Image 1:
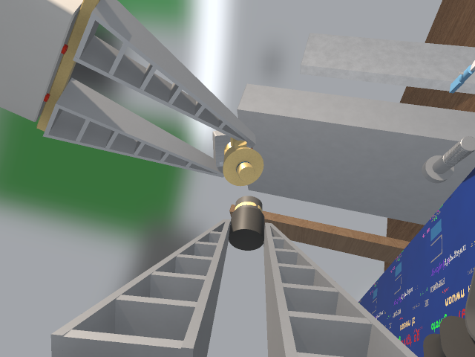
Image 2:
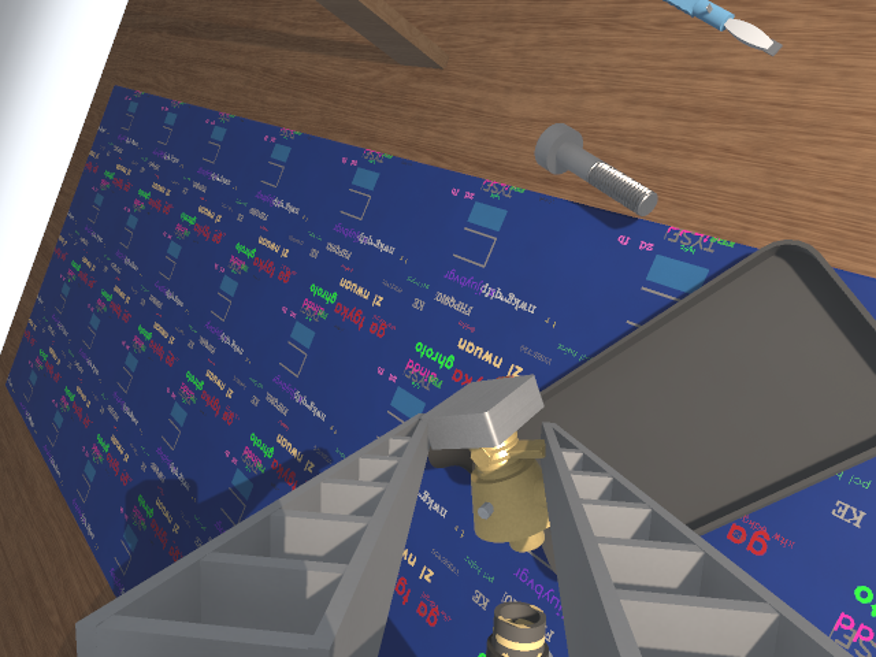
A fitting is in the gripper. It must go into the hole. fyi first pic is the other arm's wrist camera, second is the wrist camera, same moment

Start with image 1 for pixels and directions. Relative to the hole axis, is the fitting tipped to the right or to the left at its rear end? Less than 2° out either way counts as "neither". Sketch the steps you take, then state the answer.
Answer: Tip at (247, 173)
30 mm back along its center line: (235, 153)
If it were straight, that would be at (249, 143)
The difference has a component of 13.6 px to the left
At about 1.49 px/mm, that's 13.6 / 1.49 = 9.1 mm
Its rear end leans asin(9.1 / 30) = 18° that way, so its tip points to the right
Answer: Left
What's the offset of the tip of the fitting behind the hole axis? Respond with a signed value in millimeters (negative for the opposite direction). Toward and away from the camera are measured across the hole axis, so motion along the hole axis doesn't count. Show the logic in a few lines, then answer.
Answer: Image 1: tip at (247, 173), hole at (248, 205)
Image 2: tip at (528, 542), hole at (520, 614)
Let g be the gap along the axis, d the offset away from image 1's camera, and s the offset to the right in image 1
s ≈ -2.6 mm
In image 1 it looks 18.6 mm out along the axis: 0.74 g - 0.67 d - 0.01 s = 18.6
In image 2 it looks 18.9 mm out along the axis: 0.89 g + 0.22 d + 0.4 s = 18.9
Solving: g = 23.0 mm, d = -2.3 mm
Answer: -2.3
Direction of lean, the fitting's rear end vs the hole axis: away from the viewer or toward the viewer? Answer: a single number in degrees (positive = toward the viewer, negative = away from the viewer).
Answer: -15
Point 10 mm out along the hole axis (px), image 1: (249, 192)
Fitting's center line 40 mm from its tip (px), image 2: (483, 413)
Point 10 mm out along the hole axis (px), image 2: (522, 581)
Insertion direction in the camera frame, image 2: [-0.06, 1.00, 0.07]
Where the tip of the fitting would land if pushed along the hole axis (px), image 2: (522, 620)
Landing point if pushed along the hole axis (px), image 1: (244, 202)
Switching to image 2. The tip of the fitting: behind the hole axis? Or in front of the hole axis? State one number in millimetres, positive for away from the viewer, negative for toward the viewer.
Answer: -3.4
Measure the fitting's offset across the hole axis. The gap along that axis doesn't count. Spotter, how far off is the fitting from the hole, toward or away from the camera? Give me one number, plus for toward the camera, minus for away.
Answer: +3.4 mm
